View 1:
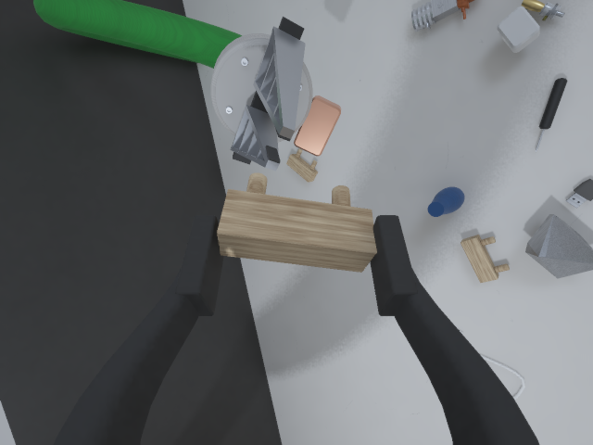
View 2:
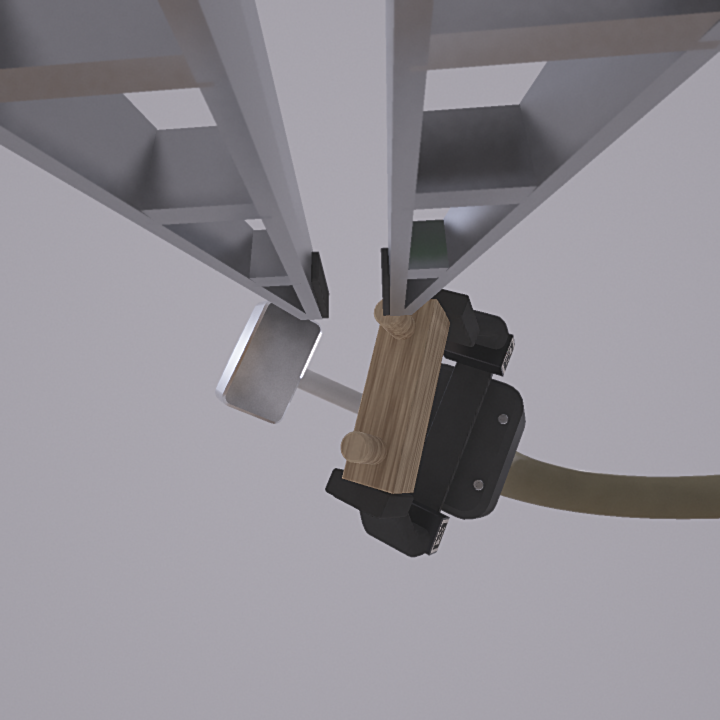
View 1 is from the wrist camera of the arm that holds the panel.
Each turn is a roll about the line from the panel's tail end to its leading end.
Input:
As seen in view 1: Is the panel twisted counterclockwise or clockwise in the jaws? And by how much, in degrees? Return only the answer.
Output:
clockwise, 9°
